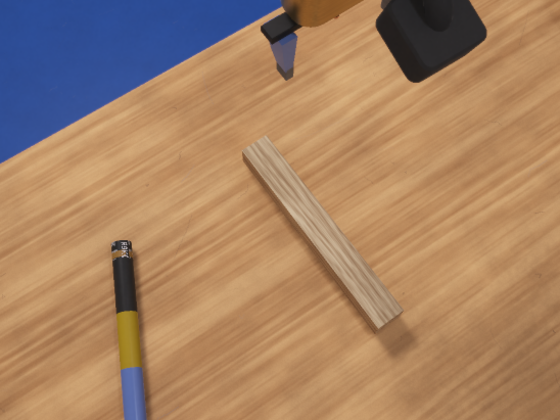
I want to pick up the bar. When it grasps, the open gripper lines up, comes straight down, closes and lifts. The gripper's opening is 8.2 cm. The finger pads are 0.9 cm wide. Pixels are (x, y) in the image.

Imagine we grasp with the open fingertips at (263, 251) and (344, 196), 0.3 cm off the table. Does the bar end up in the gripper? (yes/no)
yes
